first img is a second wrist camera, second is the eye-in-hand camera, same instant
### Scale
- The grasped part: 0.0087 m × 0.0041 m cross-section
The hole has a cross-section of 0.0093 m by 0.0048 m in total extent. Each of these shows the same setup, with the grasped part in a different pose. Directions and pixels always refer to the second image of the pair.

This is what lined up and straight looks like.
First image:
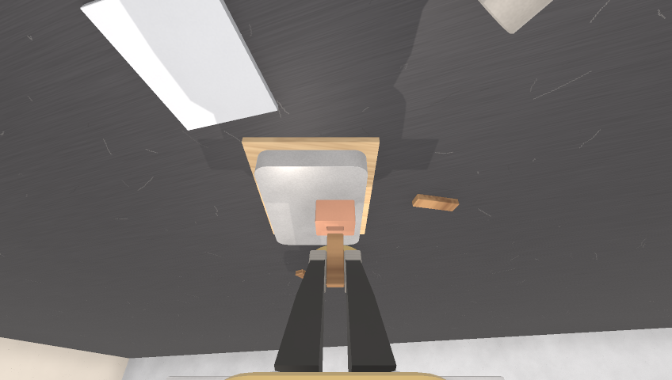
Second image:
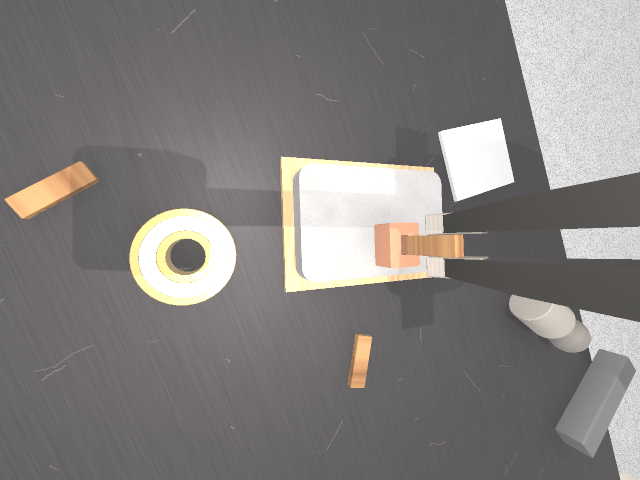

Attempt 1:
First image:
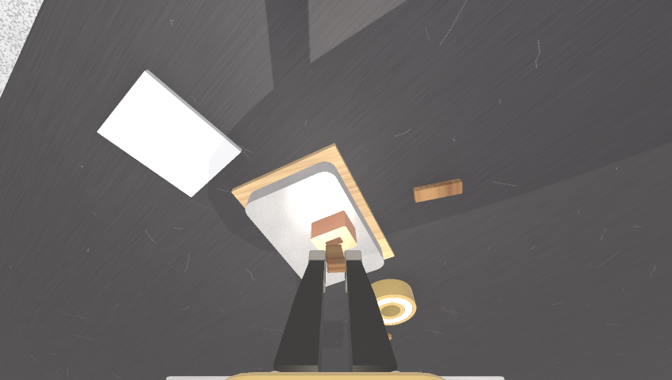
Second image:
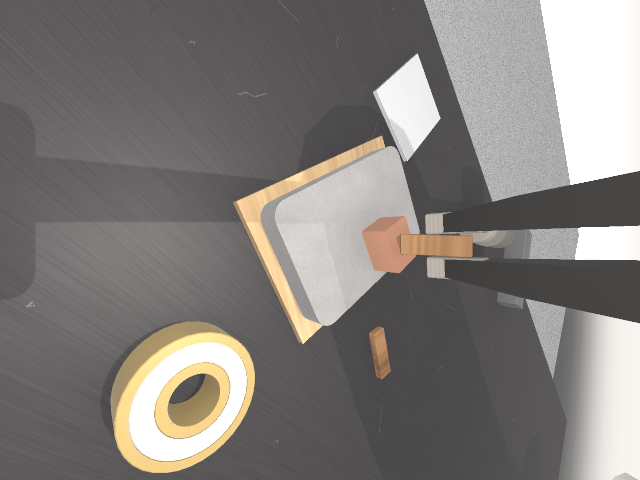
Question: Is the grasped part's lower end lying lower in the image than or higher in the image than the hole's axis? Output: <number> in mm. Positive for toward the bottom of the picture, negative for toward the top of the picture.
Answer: -0.3
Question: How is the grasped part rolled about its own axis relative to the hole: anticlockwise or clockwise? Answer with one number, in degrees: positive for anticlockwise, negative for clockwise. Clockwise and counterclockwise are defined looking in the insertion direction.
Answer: -25
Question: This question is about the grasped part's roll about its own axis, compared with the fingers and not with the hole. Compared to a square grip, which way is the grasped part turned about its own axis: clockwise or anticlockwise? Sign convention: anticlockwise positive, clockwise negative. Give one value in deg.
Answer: 1
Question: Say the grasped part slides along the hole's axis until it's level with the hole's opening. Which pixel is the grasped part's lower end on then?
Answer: (397, 243)
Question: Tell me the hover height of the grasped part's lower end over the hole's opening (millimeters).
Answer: 1.4 mm

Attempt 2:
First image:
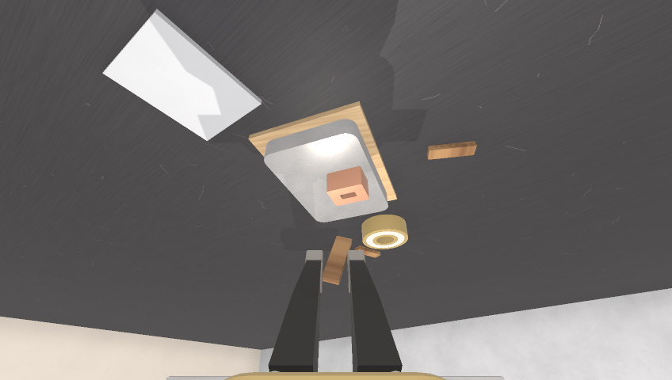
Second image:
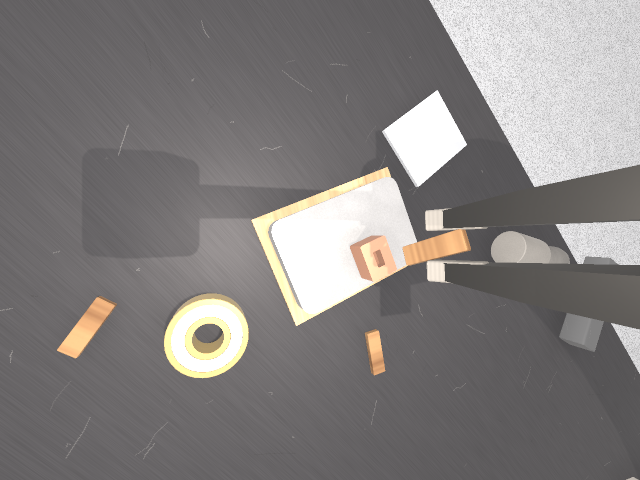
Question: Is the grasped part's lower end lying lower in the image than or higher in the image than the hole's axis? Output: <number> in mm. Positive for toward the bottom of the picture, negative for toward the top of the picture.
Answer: -2.7
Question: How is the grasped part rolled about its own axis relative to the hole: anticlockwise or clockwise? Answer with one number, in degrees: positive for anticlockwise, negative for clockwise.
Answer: -21
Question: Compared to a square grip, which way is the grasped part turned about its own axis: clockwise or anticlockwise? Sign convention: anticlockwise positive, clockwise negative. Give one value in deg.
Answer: -2
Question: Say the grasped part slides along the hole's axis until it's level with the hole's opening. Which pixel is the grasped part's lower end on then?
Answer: (375, 253)
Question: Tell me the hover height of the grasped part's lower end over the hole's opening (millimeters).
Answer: 27.0 mm

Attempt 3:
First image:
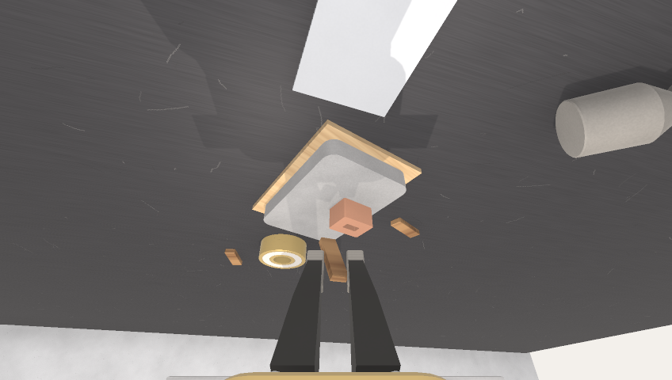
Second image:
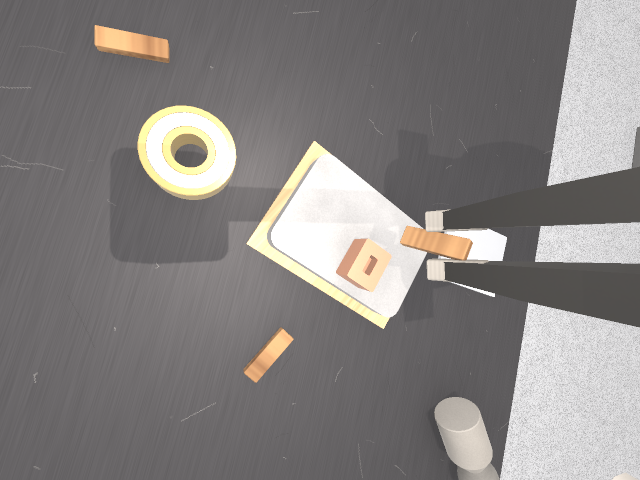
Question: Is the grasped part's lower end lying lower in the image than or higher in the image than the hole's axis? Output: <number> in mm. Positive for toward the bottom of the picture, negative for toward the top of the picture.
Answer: -14.9
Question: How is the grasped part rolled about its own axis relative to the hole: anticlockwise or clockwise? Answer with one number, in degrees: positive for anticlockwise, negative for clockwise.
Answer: 10
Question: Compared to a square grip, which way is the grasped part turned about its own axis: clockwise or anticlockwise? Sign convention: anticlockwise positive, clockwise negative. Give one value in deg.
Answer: -22
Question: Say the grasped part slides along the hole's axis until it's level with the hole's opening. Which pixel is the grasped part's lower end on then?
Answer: (386, 236)
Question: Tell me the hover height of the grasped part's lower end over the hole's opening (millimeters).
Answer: 13.6 mm

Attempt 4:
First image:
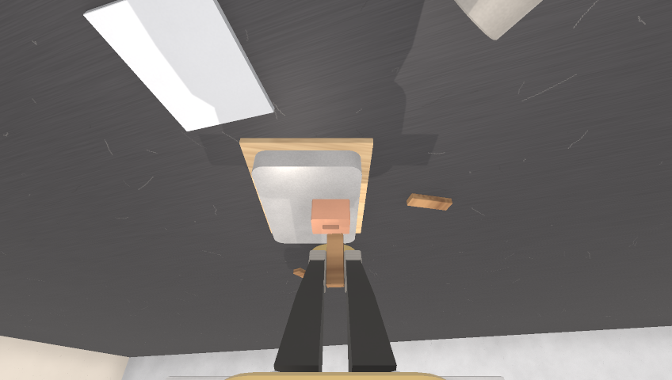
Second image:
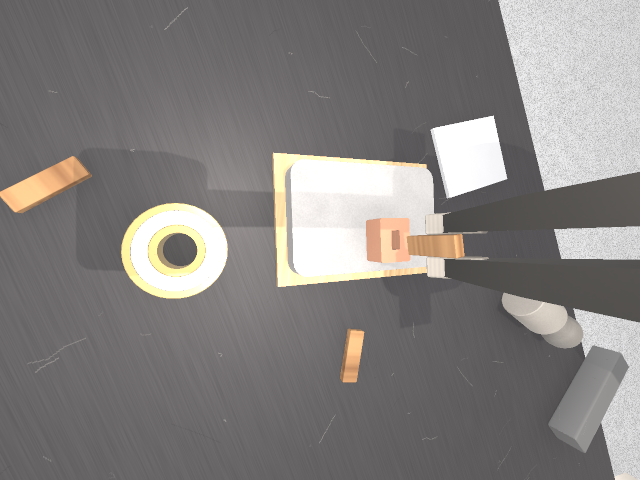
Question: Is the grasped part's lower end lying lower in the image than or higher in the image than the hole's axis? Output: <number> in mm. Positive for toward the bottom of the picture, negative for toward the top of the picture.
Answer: 2.3
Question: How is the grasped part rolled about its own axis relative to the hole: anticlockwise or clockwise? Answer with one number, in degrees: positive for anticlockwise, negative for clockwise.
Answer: 6
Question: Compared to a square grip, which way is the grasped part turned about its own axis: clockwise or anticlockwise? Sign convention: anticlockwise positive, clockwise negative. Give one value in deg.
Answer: 6
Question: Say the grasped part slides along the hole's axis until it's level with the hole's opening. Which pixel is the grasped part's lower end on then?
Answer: (401, 244)
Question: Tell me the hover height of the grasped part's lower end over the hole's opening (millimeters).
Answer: 6.6 mm

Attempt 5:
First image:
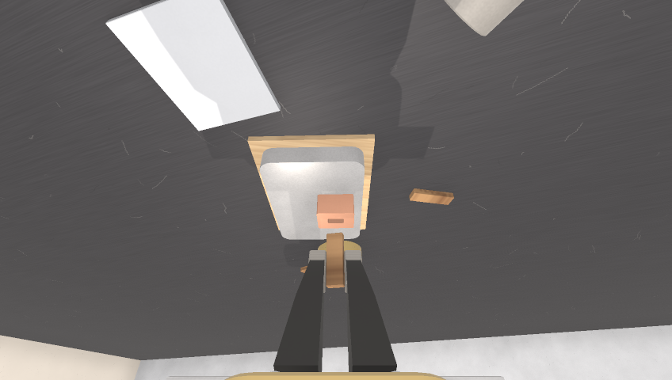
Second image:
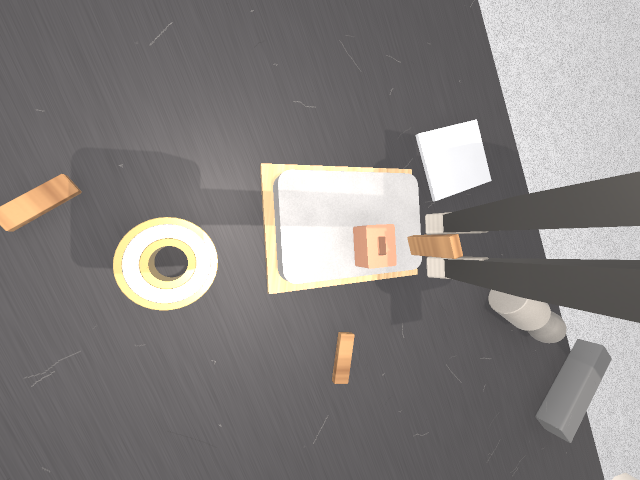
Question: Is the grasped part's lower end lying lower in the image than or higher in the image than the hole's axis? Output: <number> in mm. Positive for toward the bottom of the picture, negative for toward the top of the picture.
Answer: -0.8
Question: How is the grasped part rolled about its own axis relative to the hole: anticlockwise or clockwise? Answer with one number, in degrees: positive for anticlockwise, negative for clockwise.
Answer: 11
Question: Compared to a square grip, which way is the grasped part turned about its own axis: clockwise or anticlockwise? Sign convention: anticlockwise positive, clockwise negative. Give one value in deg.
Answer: 13
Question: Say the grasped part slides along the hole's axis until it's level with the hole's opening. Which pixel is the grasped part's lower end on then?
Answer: (394, 244)
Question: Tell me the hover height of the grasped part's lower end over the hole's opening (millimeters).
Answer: 12.9 mm
